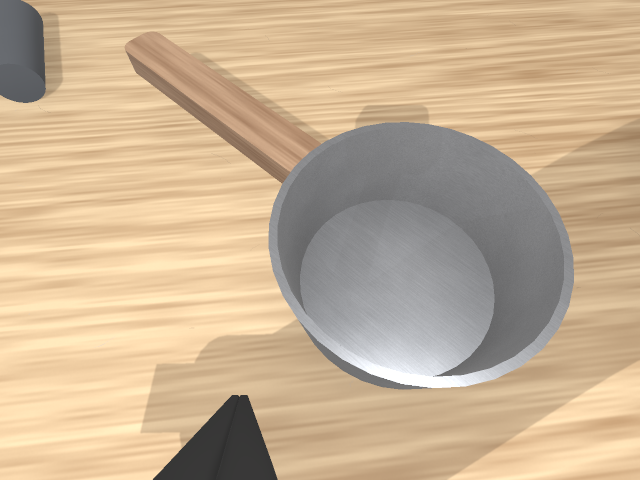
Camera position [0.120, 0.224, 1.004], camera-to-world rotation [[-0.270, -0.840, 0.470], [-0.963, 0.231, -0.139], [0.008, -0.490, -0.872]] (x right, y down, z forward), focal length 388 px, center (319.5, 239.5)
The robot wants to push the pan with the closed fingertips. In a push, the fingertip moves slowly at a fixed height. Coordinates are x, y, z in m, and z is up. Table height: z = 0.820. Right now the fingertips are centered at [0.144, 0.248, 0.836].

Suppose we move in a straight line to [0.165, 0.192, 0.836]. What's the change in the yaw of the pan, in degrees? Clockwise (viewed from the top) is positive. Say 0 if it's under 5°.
-9
